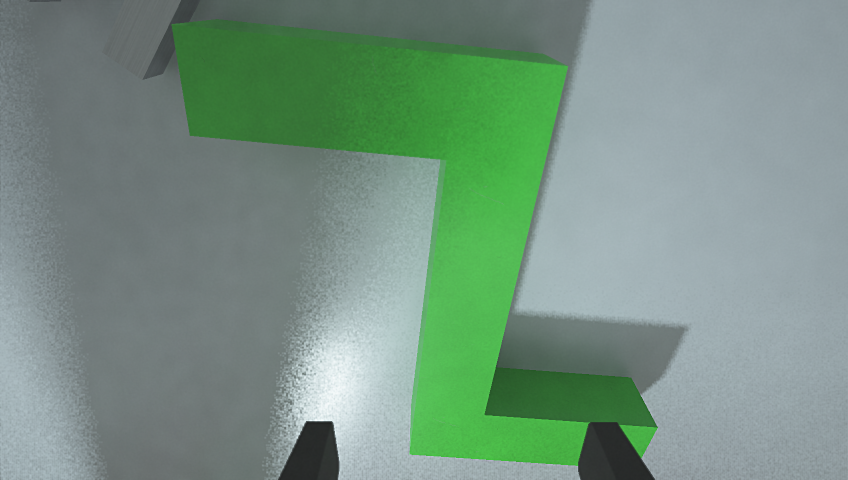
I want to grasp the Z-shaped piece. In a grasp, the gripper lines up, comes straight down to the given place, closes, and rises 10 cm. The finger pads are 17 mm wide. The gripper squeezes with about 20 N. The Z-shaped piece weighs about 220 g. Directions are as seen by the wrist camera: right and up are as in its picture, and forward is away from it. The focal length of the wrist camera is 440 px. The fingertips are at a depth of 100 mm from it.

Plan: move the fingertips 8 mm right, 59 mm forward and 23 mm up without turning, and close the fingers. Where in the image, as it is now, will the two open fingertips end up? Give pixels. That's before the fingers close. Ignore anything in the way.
(391, 303) and (546, 303)

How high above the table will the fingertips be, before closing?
22 mm

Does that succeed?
Yes
